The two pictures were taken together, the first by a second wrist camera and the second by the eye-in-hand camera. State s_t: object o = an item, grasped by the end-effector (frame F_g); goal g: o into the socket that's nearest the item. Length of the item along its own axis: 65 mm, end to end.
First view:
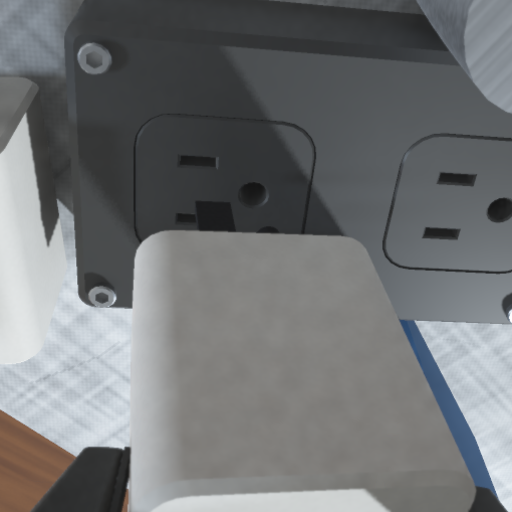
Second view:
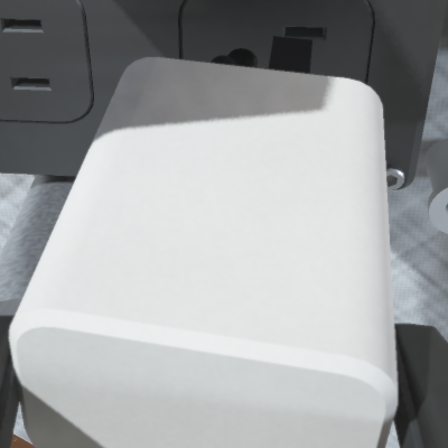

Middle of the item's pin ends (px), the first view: (236,234)
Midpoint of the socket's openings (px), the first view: (223,193)
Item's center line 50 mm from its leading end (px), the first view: (280,451)
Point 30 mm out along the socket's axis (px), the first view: (224,289)
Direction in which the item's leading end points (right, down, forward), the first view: [-0.16, -0.55, 0.82]
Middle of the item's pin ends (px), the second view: (258,69)
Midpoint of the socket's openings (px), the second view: (273,62)
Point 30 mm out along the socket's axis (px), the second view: (274,173)
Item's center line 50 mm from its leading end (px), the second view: (215,307)
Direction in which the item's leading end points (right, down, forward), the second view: [0.17, -0.53, 0.83]
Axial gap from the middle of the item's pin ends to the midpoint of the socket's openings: 8.2 mm
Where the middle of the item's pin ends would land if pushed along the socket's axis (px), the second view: (259,43)
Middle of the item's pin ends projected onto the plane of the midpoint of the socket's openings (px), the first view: (235,211)
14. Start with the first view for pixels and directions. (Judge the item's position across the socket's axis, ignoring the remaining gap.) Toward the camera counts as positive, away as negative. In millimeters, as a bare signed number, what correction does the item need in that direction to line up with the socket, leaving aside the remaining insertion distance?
4.1
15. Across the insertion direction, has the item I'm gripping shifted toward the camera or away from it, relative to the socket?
It has shifted away from the camera.
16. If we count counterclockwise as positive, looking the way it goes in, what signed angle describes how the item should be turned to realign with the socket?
2°
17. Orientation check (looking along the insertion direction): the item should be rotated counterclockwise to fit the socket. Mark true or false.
True
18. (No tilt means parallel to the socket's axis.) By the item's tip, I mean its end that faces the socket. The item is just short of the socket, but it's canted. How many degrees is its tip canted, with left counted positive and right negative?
+5°
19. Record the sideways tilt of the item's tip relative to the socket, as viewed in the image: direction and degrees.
Left, 5°
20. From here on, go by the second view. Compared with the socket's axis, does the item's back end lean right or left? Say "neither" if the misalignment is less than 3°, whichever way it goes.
Left
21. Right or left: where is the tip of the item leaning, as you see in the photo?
right
